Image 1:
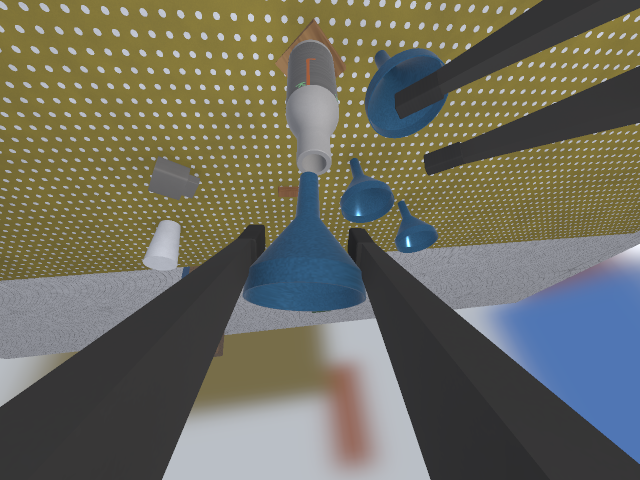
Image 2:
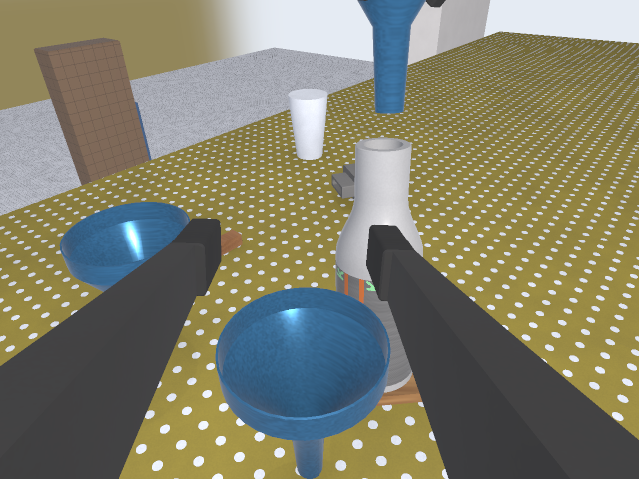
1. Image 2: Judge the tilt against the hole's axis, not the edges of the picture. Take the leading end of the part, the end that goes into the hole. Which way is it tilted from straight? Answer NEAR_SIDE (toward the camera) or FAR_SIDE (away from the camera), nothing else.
NEAR_SIDE

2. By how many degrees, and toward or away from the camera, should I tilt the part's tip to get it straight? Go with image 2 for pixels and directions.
3 degrees, away from the camera.

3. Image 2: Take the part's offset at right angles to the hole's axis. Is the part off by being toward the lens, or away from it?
Away from the lens, 3 mm.

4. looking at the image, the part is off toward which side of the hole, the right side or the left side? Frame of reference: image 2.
the right side

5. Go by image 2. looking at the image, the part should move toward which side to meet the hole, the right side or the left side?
the left side
